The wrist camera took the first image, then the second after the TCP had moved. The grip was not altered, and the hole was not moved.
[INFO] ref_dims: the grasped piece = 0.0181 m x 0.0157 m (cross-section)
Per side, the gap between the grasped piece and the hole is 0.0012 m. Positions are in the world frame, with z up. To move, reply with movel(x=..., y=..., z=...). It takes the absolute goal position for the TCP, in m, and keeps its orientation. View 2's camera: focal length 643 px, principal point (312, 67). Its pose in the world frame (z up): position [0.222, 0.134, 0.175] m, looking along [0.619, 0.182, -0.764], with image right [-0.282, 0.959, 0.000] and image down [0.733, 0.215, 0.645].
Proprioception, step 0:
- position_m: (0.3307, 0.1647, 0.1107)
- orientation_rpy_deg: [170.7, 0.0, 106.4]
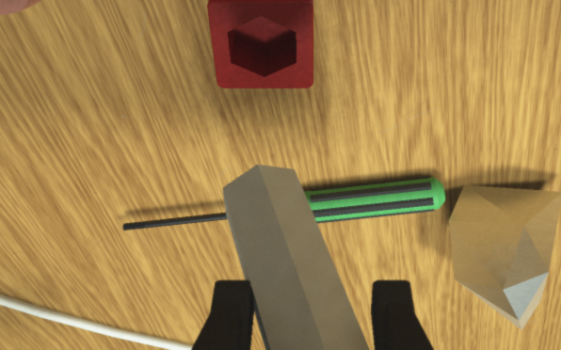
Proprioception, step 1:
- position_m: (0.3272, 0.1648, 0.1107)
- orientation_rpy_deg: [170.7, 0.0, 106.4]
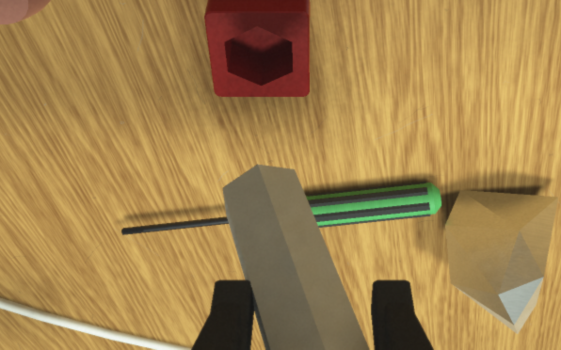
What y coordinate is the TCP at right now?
0.1648 m
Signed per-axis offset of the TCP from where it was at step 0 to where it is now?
(-0.0035, 0.0001, 0.0000)
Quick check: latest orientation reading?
[170.7, 0.0, 106.4]
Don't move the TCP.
movel(x=0.3272, y=0.1648, z=0.1107)
